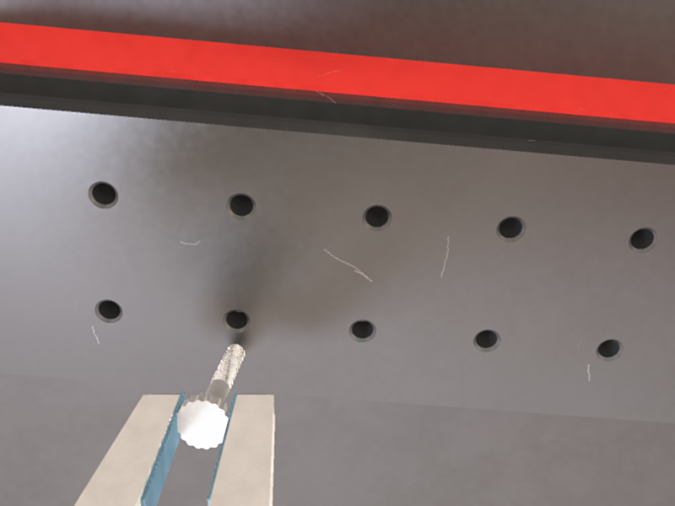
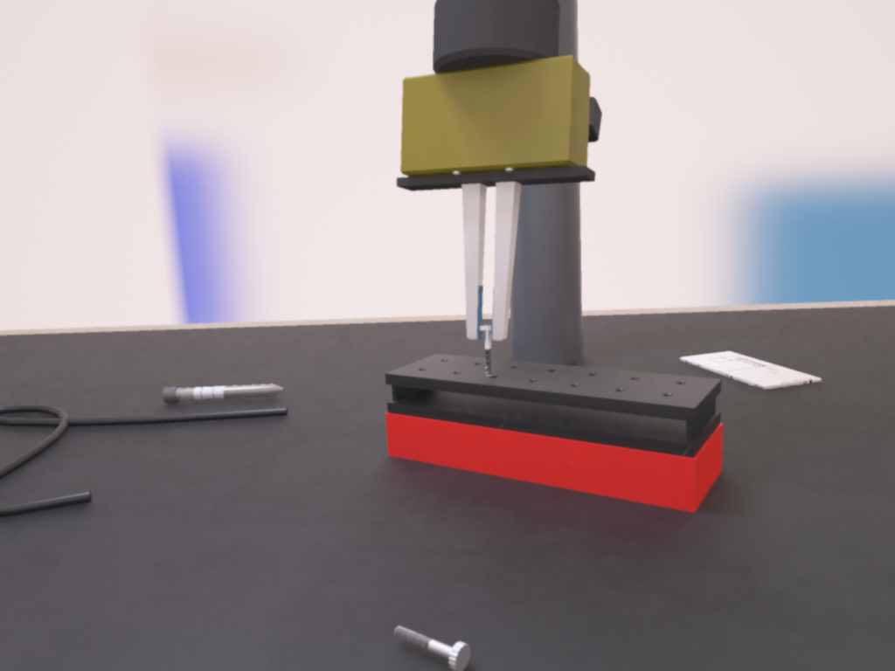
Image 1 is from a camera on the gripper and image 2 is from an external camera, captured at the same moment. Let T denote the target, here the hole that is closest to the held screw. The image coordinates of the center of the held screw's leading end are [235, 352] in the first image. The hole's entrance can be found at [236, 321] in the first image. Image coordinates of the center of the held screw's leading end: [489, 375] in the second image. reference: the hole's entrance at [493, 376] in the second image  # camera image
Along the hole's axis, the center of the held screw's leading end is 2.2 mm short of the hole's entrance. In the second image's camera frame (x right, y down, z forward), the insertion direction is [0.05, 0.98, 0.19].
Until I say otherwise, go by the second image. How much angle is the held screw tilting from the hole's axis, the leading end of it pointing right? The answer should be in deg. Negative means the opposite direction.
0
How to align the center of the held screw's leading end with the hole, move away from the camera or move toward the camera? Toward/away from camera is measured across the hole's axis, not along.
Away
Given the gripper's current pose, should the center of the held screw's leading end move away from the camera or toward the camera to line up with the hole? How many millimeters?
5.7 mm away
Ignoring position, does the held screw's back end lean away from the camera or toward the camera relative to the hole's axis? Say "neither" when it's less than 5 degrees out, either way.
Away
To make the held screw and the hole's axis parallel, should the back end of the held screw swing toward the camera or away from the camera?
Toward
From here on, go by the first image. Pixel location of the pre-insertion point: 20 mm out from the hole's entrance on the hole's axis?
[224, 379]
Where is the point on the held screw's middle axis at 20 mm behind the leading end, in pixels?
[215, 396]
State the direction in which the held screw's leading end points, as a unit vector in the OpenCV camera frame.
[0.07, -0.30, 0.95]
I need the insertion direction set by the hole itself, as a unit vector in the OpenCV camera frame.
[0.00, -0.47, 0.88]
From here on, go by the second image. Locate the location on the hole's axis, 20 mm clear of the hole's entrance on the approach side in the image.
[492, 345]
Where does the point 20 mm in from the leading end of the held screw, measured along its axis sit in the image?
[488, 342]
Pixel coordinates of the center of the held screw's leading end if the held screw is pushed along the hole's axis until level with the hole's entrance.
[489, 379]
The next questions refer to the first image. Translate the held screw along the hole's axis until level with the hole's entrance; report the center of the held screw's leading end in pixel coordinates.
[237, 346]
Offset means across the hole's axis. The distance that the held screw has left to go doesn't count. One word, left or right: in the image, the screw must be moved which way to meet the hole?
left
